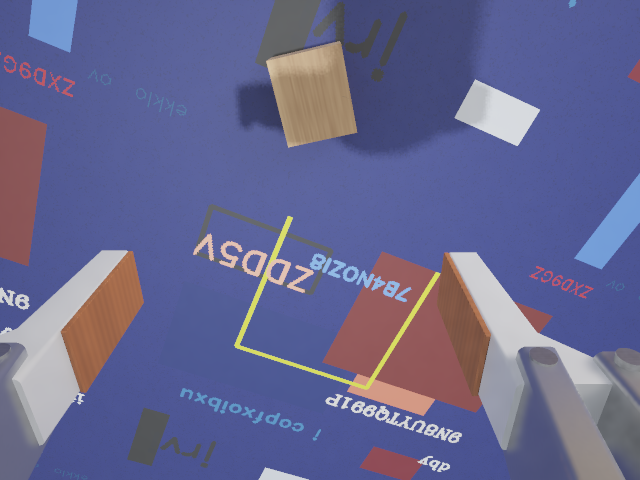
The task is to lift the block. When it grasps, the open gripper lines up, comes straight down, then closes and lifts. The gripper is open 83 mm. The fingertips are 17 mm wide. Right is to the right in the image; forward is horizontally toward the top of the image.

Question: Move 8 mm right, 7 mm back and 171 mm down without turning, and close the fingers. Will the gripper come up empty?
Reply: Yes.

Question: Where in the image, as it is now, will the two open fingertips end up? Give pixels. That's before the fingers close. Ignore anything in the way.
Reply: (256, 144) and (388, 145)

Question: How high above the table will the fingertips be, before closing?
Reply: 11 mm

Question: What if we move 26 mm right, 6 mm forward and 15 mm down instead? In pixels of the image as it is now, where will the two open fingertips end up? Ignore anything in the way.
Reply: (239, 233) and (518, 234)

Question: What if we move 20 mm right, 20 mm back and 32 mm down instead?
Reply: (238, 278) and (470, 280)

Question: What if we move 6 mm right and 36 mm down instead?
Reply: (196, 223) and (434, 224)

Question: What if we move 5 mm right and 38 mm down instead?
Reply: (192, 220) and (428, 221)

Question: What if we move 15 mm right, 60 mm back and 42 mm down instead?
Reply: (237, 346) and (435, 348)

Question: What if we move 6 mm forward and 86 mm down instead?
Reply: (209, 163) and (396, 163)
